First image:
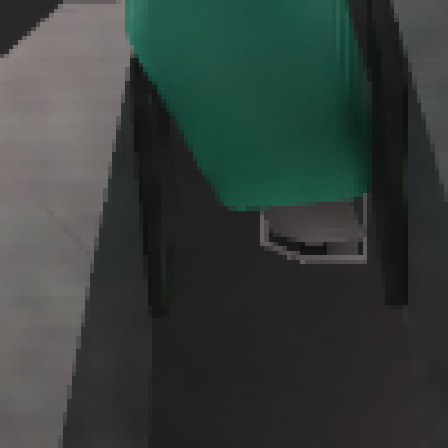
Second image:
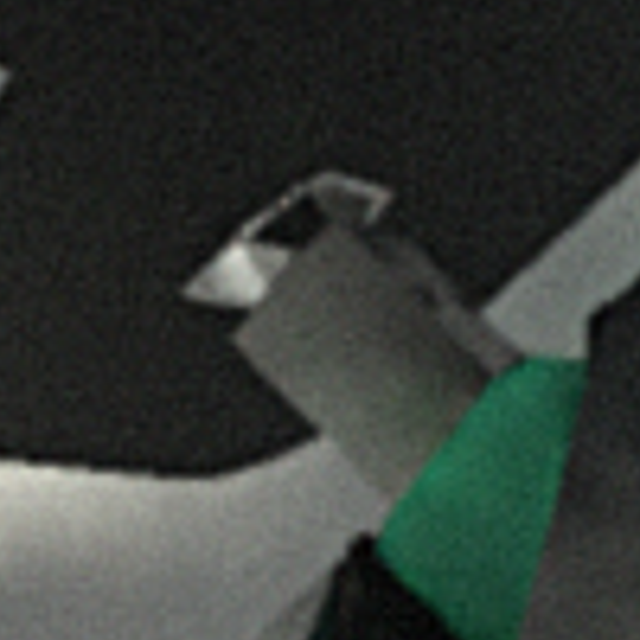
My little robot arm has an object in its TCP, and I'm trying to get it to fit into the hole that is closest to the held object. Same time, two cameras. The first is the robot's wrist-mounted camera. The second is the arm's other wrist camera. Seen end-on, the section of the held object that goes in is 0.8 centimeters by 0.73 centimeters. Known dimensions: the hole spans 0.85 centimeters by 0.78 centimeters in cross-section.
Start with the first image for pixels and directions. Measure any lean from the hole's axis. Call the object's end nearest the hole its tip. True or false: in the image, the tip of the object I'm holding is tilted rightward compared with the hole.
True

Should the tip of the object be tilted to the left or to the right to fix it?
The tip should be tilted to the left.

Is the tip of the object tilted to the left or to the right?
The tip is tilted to the right.
